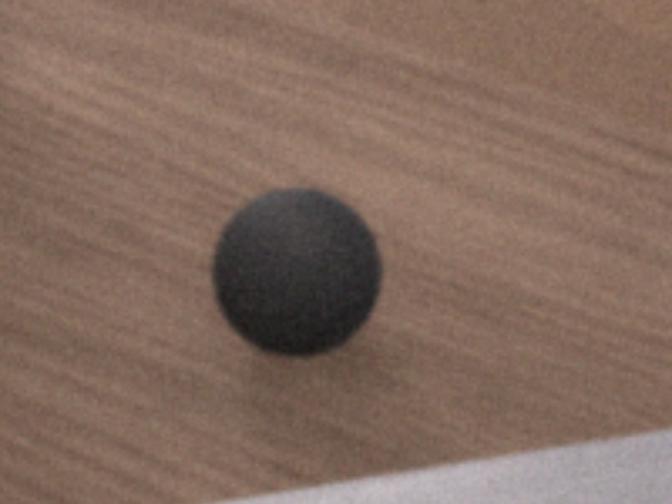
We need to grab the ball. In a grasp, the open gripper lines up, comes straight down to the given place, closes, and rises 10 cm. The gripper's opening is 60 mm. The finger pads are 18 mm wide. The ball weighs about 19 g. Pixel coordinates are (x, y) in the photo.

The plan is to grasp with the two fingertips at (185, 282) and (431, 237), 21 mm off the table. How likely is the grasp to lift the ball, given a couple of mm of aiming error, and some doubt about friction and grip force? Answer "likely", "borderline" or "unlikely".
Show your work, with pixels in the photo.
Way in: clear.
The fingers overlap it by 18 mm from their tips.
Width at the pads: 38 mm
Once gripped, the pads press on it about 10° from head-on.
Weight: about 19 g
Center of mass: (296, 272), 2 mm horizontally from the middle of where it's gripped
The pads can hold that.
Answer: likely
